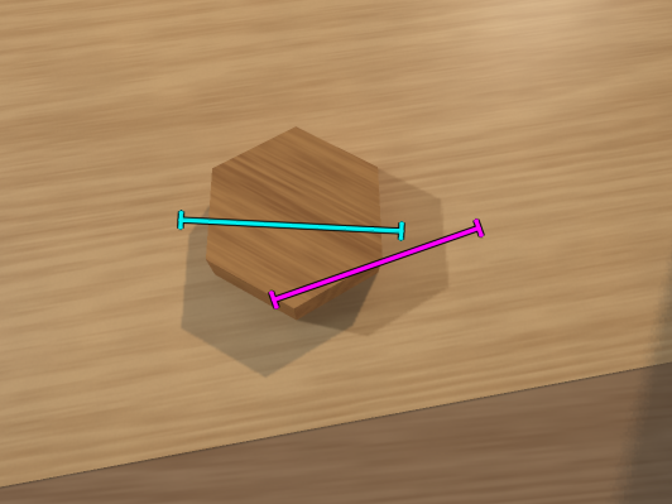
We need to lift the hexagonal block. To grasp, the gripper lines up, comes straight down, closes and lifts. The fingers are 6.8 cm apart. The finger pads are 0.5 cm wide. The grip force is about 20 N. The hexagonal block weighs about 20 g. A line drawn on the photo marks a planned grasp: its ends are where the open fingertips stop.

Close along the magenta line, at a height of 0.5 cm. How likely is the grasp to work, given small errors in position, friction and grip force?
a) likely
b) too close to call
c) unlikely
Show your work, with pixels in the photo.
Open fingertips: [273, 299] and [478, 228]
Way in: a finger hits the hexagonal block at [268, 283].
Answer: c
